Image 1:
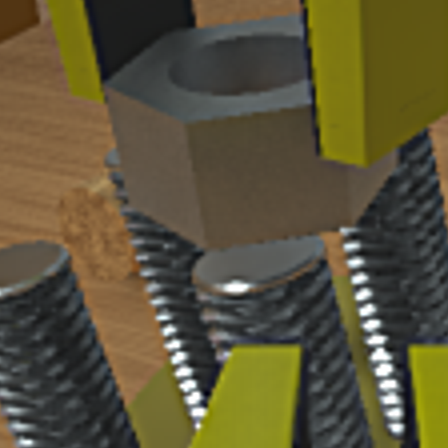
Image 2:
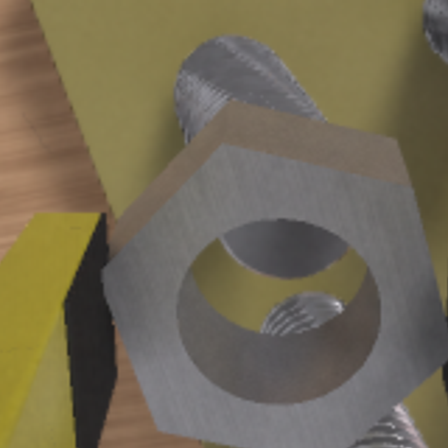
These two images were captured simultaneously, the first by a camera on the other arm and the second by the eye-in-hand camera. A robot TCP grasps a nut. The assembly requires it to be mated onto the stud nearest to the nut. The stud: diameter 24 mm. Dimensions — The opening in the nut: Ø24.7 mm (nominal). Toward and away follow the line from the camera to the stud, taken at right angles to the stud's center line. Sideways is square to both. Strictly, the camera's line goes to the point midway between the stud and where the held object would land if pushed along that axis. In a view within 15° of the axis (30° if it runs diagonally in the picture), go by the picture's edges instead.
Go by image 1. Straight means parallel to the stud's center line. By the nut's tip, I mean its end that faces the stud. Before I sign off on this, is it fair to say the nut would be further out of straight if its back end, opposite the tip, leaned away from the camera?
No

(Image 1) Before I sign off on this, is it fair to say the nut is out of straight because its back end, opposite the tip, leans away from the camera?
No

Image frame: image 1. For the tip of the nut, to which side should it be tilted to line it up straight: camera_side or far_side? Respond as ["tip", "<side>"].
["tip", "camera_side"]

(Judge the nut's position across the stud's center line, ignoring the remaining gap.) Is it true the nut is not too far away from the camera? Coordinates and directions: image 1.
Yes

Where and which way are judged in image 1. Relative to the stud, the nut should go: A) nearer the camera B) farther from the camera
B

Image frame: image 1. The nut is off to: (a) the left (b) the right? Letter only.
b

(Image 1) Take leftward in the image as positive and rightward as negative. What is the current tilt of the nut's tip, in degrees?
6.6°

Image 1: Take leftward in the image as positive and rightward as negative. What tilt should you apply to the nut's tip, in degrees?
-6.6°

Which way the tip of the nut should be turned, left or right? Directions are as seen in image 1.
It should be turned to the right.
